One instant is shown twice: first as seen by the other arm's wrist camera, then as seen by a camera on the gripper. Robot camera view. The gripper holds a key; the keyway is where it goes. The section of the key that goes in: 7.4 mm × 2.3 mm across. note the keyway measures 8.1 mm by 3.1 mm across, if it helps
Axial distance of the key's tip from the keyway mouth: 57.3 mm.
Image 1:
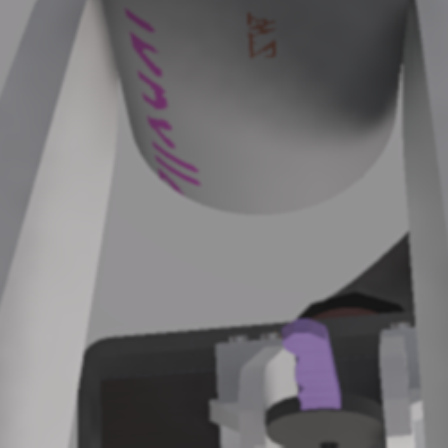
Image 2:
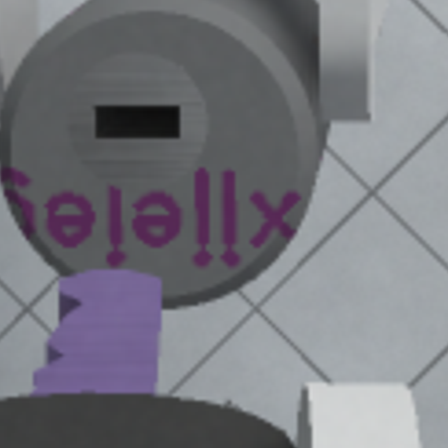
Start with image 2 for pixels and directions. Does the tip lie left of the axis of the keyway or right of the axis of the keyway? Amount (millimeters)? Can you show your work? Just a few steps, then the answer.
Tip at (109,285), keyway at (137,122)
Gap along the axis ≈ 57.3 mm
Pushed straight in, it lands at (194,141)
Its miss has a component of 57.1 px right
Scale that way ≈ 10.48 px/mm
Offset = 57.1 / 10.48 = 5.4 mm
Answer: Right, 5.4 mm
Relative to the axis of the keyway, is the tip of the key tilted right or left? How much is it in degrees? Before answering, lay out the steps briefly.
Tip at (109,285)
30 mm back along its center line: (88,410)
If it were straight, that would be at (35,411)
The difference has a component of 52.1 px right
At about 17.47 px/mm, that's 52.1 / 17.47 = 3.0 mm
Its back end leans asin(3.0 / 30) = 6° that way, so its tip points left
Answer: Left, 6°
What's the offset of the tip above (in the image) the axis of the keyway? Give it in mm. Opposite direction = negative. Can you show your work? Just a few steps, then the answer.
Tip at (109,285), keyway at (137,122)
Gap along the axis ≈ 57.3 mm
Pushed straight in, it lands at (194,141)
Its miss has a component of 17.7 px down in the image
Scale that way ≈ 10.4 px/mm
Offset = 17.7 / 10.4 = 1.7 mm
Answer: -1.7
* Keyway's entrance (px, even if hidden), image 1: (250,129)
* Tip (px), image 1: (301,326)
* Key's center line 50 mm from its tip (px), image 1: (328,436)
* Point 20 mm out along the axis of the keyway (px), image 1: (256,216)
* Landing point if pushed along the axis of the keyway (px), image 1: (297,116)
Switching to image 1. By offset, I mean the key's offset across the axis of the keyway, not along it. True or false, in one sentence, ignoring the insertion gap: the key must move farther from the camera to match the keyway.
False, it must not move farther from the camera.
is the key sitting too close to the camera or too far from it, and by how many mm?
too far from the camera, 1.4 mm
